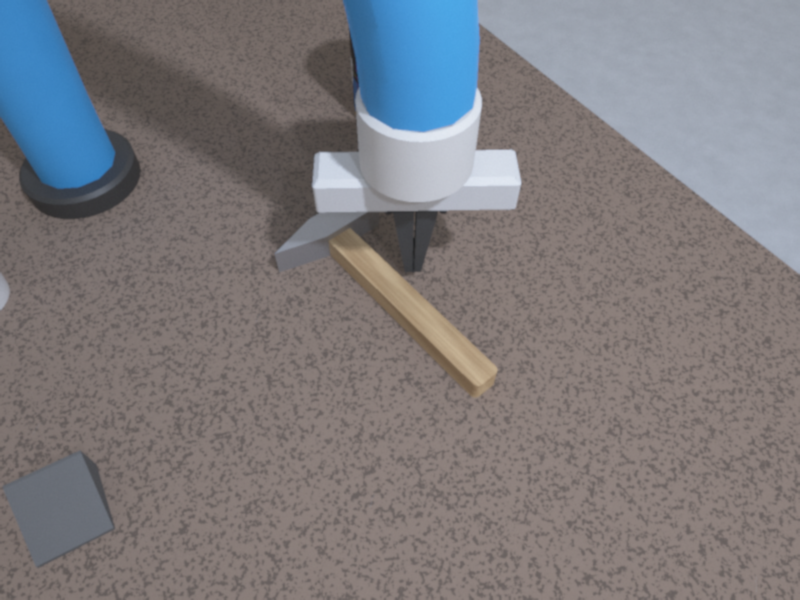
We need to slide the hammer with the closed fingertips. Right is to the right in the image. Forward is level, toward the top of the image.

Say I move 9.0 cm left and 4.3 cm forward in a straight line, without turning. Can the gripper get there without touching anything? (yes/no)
no
